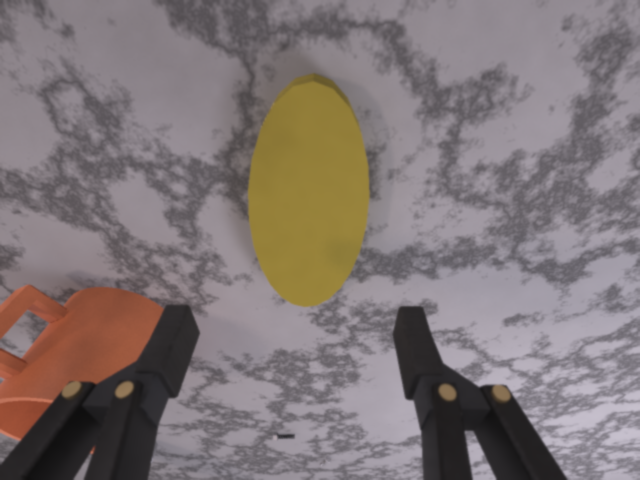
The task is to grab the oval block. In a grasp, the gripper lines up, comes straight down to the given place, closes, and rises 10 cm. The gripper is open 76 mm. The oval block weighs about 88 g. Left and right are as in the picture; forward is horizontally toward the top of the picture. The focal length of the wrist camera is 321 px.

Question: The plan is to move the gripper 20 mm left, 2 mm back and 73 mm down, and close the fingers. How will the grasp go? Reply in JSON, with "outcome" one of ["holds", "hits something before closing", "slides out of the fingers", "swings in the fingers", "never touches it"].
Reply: {"outcome": "hits something before closing"}

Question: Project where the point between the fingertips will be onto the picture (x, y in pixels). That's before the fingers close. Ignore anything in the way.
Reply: (269, 214)

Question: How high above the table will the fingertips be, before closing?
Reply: 3 mm

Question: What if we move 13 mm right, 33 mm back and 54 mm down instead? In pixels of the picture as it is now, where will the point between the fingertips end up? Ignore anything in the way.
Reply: (327, 279)

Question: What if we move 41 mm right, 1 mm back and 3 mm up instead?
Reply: (403, 330)
